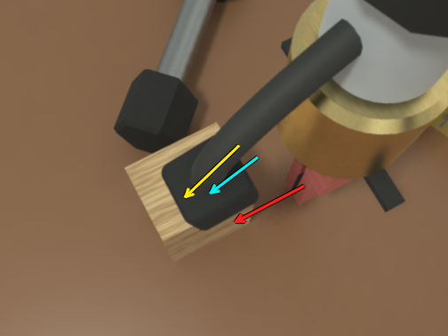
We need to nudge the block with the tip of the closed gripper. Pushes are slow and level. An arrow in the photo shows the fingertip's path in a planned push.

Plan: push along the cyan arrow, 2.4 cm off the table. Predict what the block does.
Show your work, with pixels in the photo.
The push goes from [256, 157] to [211, 192].
In the photo, it goes mostly left.
The center of mass is at [193, 198]. Projected to the push's height, it's at [194, 204].
The push's line passes through the center of mass.
Pushing left, through the center of mass, slides it with almost no turn.
Answer: It slides along with almost no turn.
